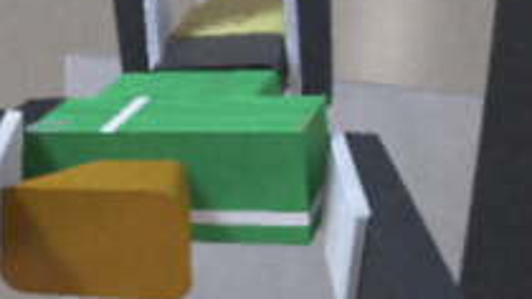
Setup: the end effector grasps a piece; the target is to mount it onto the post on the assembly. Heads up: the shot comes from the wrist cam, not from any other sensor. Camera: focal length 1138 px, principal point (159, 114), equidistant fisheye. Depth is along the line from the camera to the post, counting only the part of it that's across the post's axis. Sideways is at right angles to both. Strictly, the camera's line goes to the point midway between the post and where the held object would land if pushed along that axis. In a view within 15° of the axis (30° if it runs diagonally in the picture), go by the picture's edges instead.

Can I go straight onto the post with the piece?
Not yet. Swing the piece's rear end 7.5° to the right and 4.2° toward the viewer, pivoting on its leading end. Then push it straight on.
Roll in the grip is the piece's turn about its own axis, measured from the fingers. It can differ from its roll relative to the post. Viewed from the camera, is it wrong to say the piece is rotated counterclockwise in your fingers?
No
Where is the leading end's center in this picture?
(202, 120)
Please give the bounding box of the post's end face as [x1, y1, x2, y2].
[146, 62, 278, 133]
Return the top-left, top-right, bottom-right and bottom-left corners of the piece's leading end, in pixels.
(120, 72), (278, 70), (286, 168), (131, 166)
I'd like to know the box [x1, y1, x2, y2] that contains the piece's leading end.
[120, 70, 286, 168]
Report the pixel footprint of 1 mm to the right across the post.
5.9
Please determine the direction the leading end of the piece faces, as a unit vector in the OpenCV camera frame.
[0.32, -0.31, 0.89]
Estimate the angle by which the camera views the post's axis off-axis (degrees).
18.8
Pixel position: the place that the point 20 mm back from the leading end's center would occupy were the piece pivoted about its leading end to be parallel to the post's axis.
(182, 163)
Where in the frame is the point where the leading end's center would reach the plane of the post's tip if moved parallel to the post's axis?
(212, 98)
